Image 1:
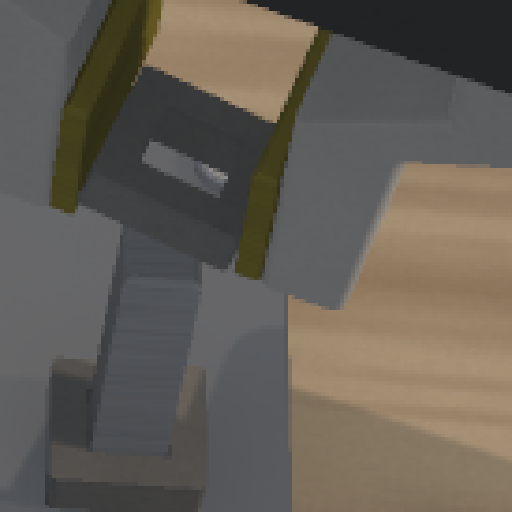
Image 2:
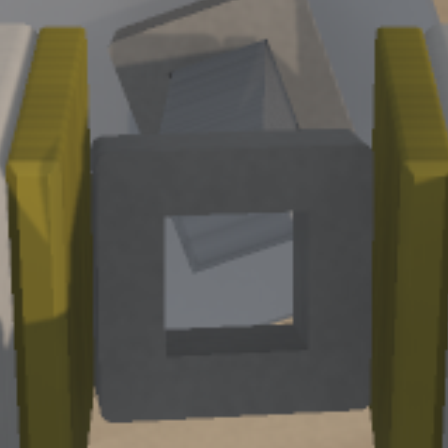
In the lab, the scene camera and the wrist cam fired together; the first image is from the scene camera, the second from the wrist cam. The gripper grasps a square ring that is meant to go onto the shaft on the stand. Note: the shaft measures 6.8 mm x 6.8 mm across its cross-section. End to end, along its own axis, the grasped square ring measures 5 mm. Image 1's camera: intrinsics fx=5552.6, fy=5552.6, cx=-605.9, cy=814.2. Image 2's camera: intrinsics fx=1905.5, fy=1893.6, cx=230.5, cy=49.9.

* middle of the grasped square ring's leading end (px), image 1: [176, 185]
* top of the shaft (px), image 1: [162, 252]
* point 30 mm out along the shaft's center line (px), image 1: [210, 15]
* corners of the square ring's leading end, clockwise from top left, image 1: [129, 98], [276, 167], [224, 275], [74, 204]
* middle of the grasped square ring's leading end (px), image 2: [224, 260]
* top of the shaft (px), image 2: [227, 205]
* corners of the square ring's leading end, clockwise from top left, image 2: [89, 134], [356, 126], [354, 380], [93, 393]
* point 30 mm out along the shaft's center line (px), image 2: [211, 421]
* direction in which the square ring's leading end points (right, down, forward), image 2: [-0.14, -0.15, 0.98]
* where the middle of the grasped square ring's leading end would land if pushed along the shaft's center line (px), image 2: [228, 208]
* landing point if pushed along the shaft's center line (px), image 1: [162, 254]
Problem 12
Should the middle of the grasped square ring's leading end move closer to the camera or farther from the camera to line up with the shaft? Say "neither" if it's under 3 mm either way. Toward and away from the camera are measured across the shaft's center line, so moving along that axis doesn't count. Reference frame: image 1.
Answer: neither
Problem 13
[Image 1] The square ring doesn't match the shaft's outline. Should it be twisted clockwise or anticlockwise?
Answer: anticlockwise
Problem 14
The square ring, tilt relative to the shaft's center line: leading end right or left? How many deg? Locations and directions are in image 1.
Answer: left, 10 degrees
